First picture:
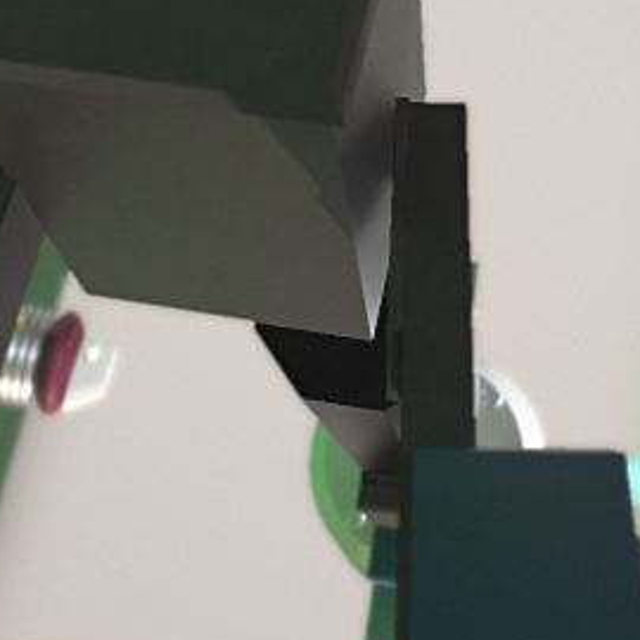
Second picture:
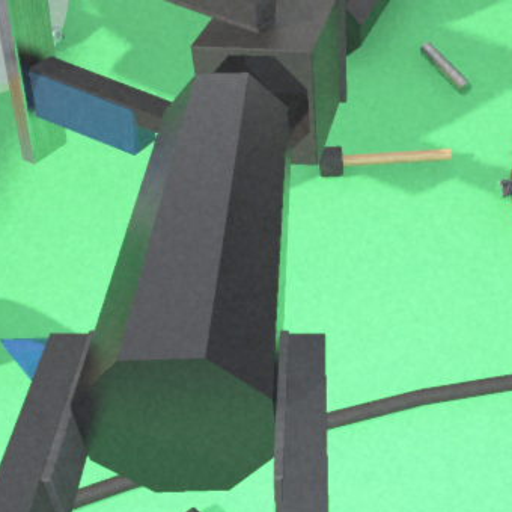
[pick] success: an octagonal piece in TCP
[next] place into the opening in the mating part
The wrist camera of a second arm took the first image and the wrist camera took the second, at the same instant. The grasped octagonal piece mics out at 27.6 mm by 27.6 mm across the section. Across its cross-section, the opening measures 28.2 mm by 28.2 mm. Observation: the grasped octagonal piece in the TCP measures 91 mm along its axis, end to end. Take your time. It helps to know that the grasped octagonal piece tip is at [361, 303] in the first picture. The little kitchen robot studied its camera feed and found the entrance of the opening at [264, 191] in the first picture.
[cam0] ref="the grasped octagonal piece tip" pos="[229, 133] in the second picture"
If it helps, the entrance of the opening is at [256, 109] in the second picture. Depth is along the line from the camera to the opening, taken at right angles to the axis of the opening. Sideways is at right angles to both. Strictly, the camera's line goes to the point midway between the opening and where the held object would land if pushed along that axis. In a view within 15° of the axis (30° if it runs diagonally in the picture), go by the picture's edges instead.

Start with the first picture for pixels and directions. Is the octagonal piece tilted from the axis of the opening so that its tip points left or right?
Left

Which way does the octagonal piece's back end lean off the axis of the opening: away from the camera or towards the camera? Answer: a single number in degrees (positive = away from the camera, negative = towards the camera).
9

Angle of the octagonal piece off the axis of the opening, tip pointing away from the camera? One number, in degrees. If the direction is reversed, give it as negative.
-9
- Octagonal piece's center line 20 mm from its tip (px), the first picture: [375, 336]
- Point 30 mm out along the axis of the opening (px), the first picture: [297, 301]
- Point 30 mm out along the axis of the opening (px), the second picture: [228, 164]
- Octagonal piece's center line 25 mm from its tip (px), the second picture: [219, 189]
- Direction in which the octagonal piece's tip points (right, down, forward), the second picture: [-0.03, -0.68, 0.73]
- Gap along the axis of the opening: 31.0 mm
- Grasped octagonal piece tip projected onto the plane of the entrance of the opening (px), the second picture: [259, 78]
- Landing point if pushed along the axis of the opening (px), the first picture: [339, 190]

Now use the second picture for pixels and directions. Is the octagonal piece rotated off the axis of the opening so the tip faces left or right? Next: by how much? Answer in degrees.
Left, 9°

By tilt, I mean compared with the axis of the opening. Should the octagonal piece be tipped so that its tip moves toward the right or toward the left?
Its tip should move toward the right.
